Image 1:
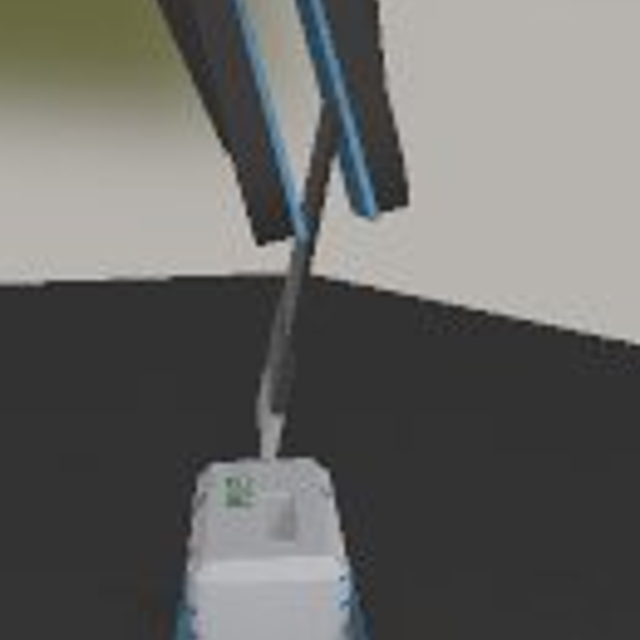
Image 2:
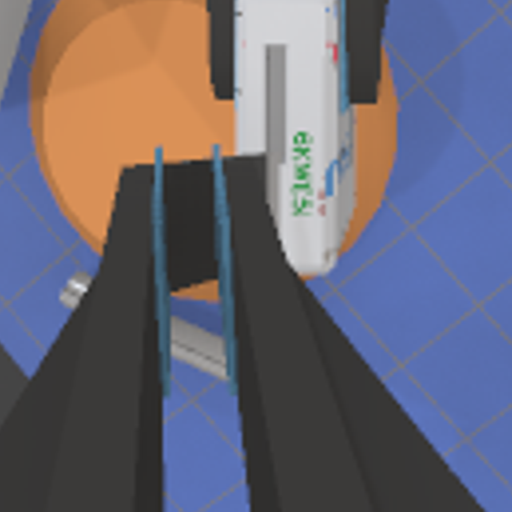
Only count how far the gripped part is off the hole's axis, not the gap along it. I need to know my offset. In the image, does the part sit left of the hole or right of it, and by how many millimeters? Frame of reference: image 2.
Right of it, 1 mm
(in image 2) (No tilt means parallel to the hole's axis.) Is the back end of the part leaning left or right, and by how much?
Left, 13°
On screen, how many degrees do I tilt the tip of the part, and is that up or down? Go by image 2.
10°, up
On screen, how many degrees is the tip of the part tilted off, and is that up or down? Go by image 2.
10°, down
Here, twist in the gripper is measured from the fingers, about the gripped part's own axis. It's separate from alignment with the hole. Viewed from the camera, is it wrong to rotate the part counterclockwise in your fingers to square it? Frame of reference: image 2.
No
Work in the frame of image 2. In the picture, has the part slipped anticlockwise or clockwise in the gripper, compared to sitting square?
clockwise
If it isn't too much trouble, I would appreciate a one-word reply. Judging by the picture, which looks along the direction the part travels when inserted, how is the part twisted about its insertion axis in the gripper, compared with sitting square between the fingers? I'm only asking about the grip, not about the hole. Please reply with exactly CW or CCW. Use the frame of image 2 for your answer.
CW
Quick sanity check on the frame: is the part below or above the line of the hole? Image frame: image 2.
Below
